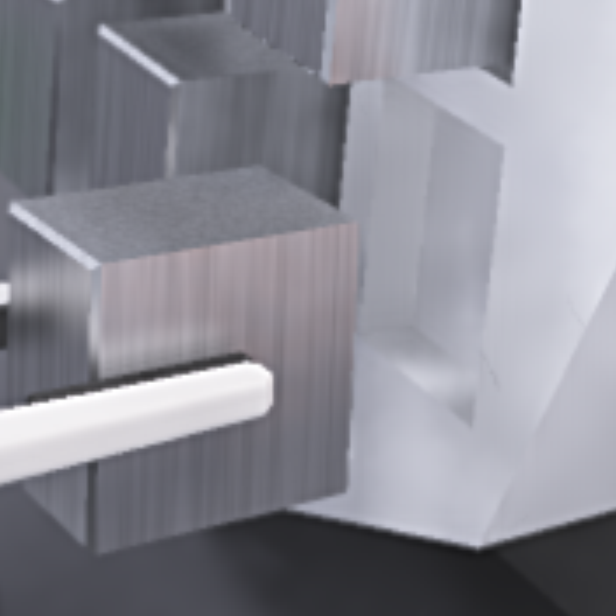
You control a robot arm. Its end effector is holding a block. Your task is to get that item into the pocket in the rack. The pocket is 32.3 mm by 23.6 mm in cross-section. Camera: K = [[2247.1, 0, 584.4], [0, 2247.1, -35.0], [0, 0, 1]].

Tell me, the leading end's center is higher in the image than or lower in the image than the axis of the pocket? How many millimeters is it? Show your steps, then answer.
Leading end at x=308, y=324, pocket at x=427, y=246
Gap along the axis ≈ 17.6 mm
Pushed straight in, it lands at x=451, y=296
Its miss has a component of 53.7 px toward the bottom of the picture
Scale that way ≈ 9.34 px/mm
Offset = 53.7 / 9.34 = 5.7 mm
So: lower, 5.7 mm
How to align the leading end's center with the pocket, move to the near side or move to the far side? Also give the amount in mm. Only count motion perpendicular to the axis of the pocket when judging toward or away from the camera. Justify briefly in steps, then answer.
Leading end at x=308, y=324, pocket at x=427, y=246
Gap along the axis ≈ 17.6 mm
Pushed straight in, it lands at x=451, y=296
Its miss has a component of 15.1 px to the near side
Scale that way ≈ 4.93 px/mm
Offset = 15.1 / 4.93 = 3.1 mm
So: far side, 3.1 mm
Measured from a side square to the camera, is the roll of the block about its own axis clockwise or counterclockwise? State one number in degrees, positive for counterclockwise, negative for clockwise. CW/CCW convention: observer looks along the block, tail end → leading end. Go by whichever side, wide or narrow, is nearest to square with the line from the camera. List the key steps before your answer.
Across its leading end, its midline runs from x=303, y=448 to x=313, y=198
Square to the camera, that would run from x=331, y=457 to x=285, y=193
So it's rolled about 24° clockwise
So: -24
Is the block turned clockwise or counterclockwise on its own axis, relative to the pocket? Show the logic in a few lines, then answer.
Across its leading end, its midline runs from x=303, y=448 to x=313, y=198
Matched to the pocket, that would run from x=297, y=443 to x=319, y=202
So it's rolled about 5° counterclockwise
So: counterclockwise
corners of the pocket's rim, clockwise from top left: x=384, y=71, x=505, y=146, x=472, y=428, x=358, y=336
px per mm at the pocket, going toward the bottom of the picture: 9.3
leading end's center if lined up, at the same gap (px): x=285, y=271
